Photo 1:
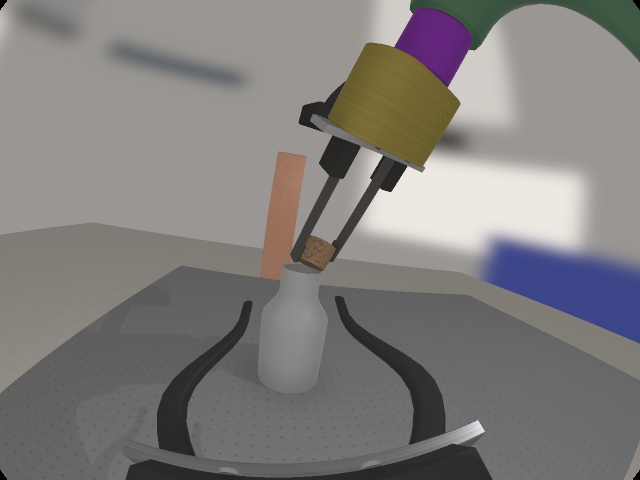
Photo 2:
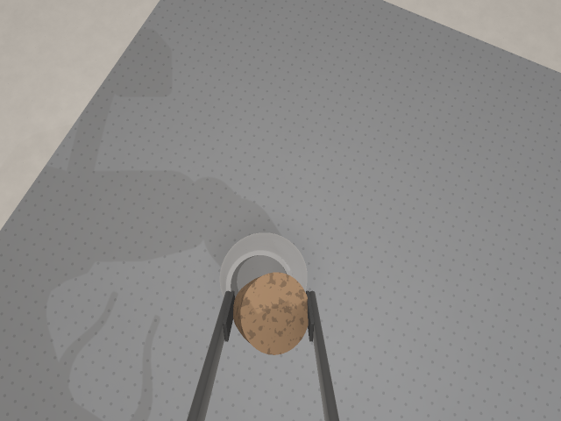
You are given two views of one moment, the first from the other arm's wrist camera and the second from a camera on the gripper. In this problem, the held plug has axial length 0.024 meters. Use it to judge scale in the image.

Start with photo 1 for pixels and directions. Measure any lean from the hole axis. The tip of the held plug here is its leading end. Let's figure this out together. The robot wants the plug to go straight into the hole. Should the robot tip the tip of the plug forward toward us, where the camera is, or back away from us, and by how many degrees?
Back away from us, 21 degrees.
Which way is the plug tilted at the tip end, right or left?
Left
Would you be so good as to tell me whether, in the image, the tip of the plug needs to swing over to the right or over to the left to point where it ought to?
It needs to swing 16° over to the right.
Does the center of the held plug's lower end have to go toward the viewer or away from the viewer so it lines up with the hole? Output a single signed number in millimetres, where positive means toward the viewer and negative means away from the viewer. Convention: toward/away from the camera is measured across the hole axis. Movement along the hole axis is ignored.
-10.0
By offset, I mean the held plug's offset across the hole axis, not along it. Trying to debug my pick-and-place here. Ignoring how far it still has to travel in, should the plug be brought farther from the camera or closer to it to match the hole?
Farther
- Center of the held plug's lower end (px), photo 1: (309, 264)
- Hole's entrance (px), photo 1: (302, 268)
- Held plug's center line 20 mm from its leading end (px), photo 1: (317, 246)
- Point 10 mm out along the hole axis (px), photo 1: (303, 258)
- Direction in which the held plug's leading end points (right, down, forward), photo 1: [-0.40, 0.88, -0.26]
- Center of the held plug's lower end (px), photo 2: (259, 308)
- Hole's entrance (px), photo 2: (259, 284)
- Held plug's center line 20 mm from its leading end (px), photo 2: (273, 310)
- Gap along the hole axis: 6.8 mm
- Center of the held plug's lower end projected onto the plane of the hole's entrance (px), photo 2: (259, 306)
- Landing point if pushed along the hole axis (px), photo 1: (308, 271)
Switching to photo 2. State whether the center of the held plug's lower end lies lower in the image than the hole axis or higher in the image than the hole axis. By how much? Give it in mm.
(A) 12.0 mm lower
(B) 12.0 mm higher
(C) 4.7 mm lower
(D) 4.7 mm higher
A
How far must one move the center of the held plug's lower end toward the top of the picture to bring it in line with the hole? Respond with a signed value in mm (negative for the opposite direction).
12.0
